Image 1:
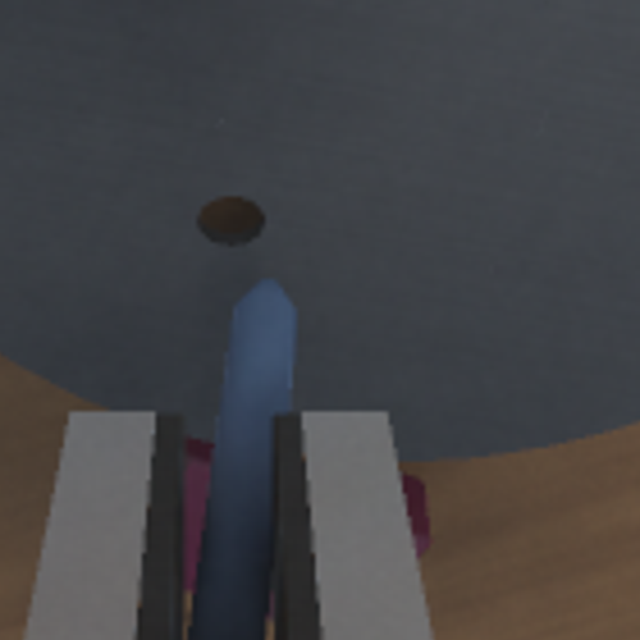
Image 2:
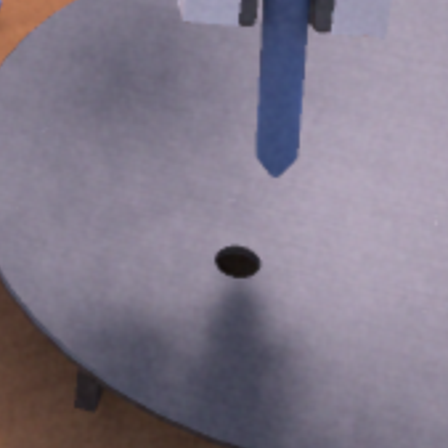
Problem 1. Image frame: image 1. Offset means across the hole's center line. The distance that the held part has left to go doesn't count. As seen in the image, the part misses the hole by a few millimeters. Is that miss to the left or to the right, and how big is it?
To the right, 3.3 mm
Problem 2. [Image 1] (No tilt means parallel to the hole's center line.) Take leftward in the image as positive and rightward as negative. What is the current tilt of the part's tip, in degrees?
-6.6°
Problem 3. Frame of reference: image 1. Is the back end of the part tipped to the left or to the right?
left
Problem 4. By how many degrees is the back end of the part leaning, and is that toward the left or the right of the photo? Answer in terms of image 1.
6.6°, toward the left.
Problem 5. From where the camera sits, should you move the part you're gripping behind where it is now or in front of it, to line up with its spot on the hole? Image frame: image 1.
Behind
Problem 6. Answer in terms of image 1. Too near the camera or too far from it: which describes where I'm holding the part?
Too near the camera.
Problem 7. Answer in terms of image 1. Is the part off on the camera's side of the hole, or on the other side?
the camera's side
